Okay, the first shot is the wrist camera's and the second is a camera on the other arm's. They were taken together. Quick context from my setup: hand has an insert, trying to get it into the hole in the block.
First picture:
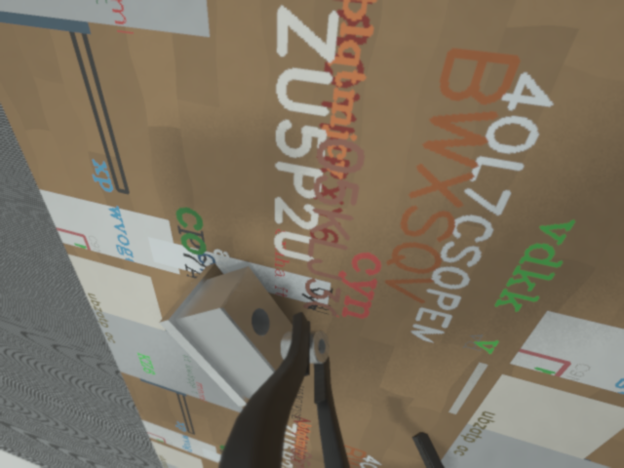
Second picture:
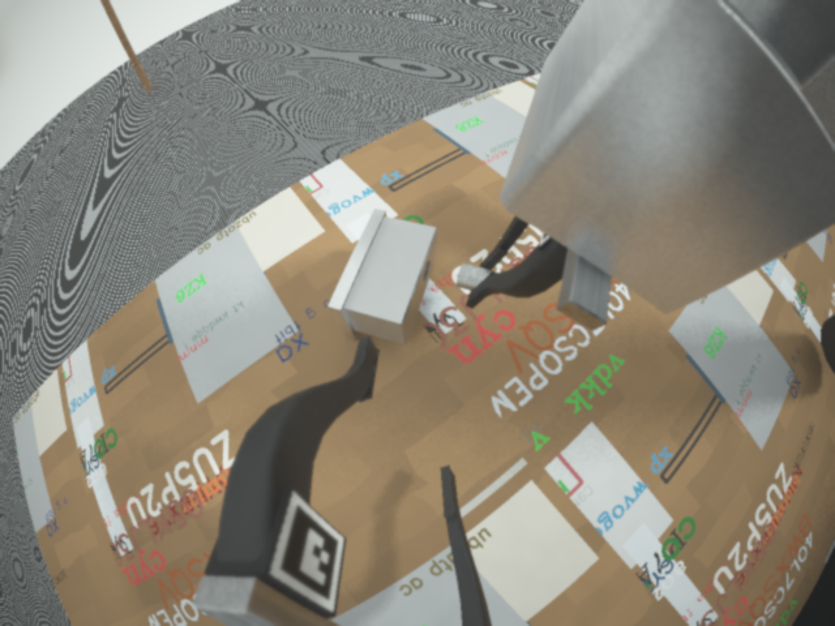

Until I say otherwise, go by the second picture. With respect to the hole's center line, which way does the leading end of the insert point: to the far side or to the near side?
far side
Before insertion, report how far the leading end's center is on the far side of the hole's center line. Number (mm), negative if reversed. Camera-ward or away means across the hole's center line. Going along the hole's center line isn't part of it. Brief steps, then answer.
The second picture: leading end at x=460, y=274, hole at x=426, y=271
The first picture: leading end at x=289, y=347, hole at x=260, y=321
Let g be the gap along the axis, d the offset away from the second picture's camera, and s the offset downward in the second picture
s ≈ -2.9 mm
In the second picture it looks 18.0 mm out along the axis: 0.99 g + 0.17 d = 18.0
In the first picture it looks 13.4 mm across the axis (down is positive): -0.94 d + 0.33 s = 13.4
Solving: g = 20.8 mm, d = -15.3 mm
=> -15.3
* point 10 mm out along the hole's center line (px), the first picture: x=276, y=318
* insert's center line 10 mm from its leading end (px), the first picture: x=308, y=346
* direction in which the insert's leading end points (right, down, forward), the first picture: [-0.84, 0.19, 0.51]
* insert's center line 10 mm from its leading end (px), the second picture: x=478, y=279
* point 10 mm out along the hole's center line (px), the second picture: x=442, y=275
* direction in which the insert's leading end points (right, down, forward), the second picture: [-0.92, -0.29, 0.27]
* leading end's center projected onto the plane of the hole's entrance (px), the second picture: x=423, y=265
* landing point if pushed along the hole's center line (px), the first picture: x=254, y=352
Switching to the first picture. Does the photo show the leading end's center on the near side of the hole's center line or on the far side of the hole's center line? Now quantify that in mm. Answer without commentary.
7.2 mm to the near side
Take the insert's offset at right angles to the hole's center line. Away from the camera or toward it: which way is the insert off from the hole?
toward
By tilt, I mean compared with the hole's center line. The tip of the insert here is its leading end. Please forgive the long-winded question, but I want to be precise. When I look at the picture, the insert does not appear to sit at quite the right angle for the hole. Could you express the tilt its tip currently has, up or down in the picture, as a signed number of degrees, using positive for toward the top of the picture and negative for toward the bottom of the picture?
+6°
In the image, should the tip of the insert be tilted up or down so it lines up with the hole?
down
